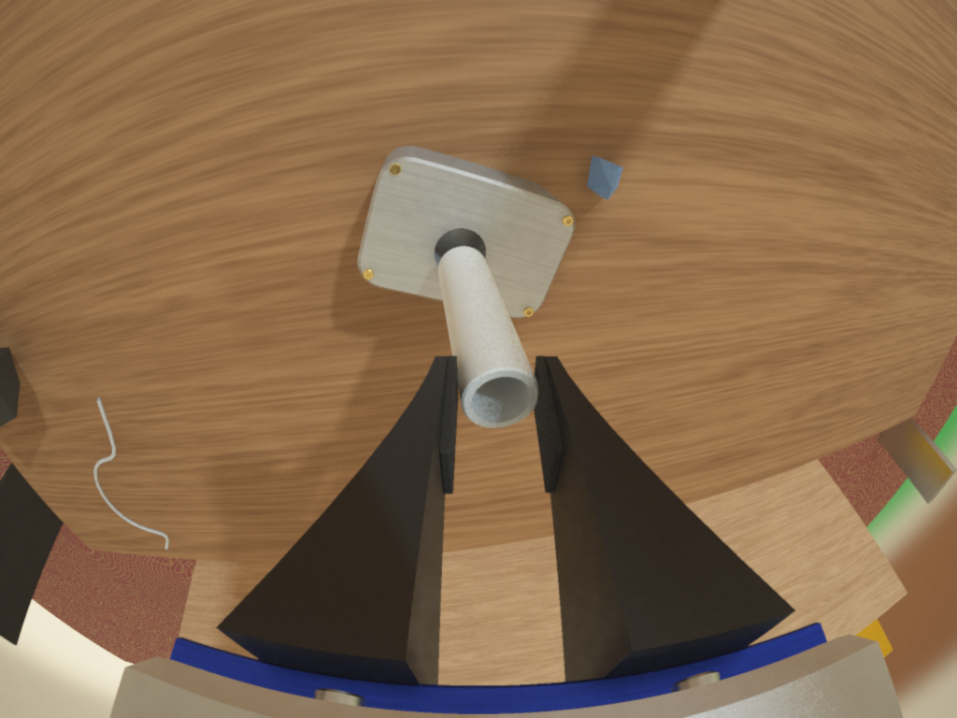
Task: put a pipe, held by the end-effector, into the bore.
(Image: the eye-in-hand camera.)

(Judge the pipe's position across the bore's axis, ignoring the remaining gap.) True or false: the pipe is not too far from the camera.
False
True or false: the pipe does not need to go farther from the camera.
True
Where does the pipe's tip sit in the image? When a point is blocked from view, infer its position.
(462, 269)
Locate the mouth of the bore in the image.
(460, 252)
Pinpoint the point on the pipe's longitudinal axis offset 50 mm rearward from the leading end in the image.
(484, 342)
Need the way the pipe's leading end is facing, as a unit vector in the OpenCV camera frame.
[-0.15, -0.57, 0.81]
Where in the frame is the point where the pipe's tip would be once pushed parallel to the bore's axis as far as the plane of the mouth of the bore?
(460, 261)
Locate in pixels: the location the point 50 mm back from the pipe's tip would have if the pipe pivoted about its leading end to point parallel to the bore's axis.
(481, 342)
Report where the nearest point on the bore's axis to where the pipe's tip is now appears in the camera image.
(462, 260)
